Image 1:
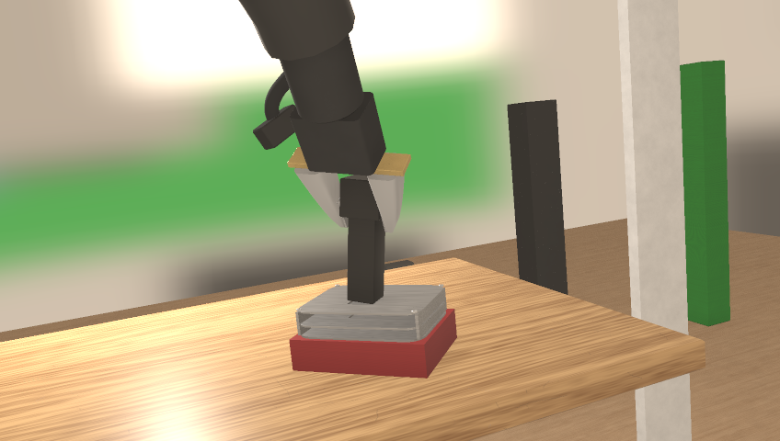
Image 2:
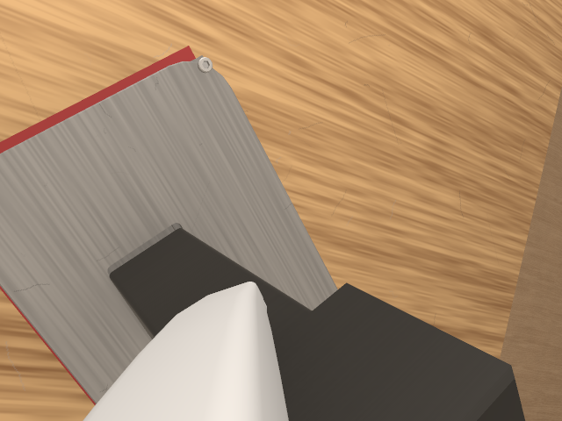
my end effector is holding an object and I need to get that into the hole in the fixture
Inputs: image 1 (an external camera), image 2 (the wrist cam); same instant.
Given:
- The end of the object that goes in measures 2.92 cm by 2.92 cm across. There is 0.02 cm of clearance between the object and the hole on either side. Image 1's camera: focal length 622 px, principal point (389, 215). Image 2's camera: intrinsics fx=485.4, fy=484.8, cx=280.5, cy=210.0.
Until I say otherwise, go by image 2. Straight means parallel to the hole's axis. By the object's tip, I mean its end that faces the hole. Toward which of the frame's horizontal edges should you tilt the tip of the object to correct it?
Toward the bottom edge
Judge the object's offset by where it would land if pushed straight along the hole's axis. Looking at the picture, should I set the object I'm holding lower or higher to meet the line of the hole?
higher
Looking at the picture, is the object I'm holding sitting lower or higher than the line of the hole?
lower
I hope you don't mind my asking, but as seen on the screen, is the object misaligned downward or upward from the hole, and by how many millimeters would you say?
Downward, 0.8 mm
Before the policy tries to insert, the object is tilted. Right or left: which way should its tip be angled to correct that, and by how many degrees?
Right, 3 degrees
